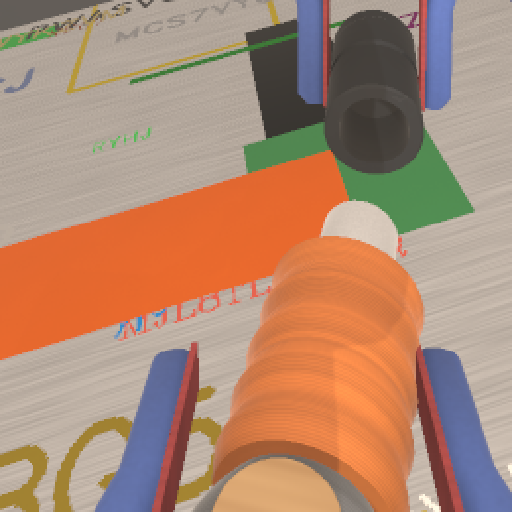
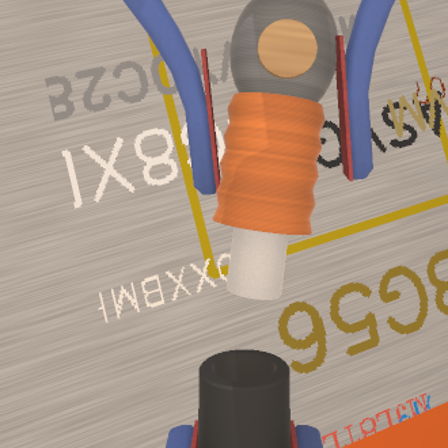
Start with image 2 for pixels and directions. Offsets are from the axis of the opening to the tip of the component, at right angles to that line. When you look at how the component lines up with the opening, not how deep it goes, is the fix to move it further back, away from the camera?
No

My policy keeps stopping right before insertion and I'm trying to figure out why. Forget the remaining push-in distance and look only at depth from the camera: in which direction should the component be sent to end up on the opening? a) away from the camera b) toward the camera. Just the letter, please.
b

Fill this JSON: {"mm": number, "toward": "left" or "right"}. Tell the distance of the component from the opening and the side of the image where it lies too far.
{"mm": 1.8, "toward": "right"}

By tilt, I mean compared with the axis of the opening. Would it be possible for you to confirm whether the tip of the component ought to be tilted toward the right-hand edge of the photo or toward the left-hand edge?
It ought to be tilted toward the right-hand edge.

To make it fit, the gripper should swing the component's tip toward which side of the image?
Right

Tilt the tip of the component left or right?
Right

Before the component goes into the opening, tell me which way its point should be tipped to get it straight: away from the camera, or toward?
Away

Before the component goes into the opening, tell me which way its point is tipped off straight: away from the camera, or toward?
Toward
